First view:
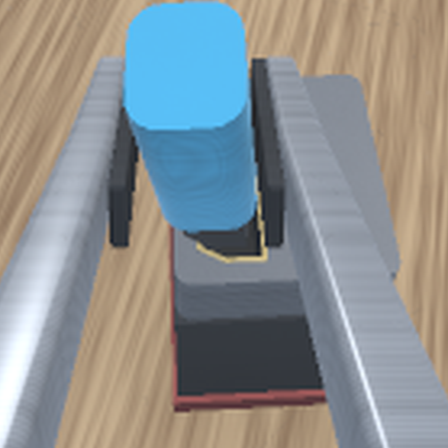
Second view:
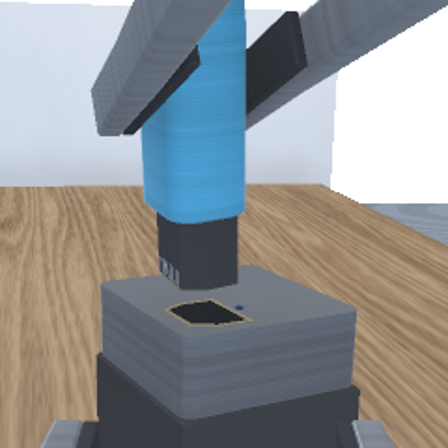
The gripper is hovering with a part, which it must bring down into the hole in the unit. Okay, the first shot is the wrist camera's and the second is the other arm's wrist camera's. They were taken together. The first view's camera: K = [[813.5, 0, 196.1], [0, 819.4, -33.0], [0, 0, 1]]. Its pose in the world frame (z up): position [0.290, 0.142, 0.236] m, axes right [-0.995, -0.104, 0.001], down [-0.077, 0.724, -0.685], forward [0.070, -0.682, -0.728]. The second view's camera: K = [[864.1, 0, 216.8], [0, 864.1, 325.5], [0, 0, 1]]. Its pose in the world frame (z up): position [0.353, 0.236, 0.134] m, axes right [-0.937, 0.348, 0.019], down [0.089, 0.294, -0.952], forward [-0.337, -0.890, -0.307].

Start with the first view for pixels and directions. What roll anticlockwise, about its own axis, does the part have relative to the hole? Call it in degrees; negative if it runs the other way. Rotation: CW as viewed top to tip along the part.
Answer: -3
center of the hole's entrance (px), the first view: (229, 218)
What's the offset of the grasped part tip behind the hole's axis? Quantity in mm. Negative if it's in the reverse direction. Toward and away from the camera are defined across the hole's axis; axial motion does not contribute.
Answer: -2.2
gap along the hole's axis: 9.4 mm
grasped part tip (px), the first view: (214, 205)
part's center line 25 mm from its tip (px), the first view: (204, 154)
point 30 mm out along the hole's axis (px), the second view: (206, 177)
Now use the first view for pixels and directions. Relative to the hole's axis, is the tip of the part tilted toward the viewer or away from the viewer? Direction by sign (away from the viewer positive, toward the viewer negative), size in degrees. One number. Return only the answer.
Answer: 8
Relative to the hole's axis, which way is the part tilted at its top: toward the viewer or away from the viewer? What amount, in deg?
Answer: 8° toward
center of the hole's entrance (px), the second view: (204, 313)
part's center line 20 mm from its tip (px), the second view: (193, 185)
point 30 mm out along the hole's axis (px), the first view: (234, 141)
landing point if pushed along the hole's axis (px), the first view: (213, 227)
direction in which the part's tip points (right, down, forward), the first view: [0.09, 0.59, 0.80]
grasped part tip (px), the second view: (195, 275)
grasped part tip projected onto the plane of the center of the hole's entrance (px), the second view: (195, 317)
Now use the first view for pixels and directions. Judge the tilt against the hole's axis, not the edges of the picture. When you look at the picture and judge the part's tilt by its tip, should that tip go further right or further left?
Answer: The tip should go further left.
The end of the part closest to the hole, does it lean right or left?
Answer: It leans right.
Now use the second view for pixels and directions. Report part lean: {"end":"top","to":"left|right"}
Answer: {"end":"top","to":"left"}
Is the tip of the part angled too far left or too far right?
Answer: Too far right
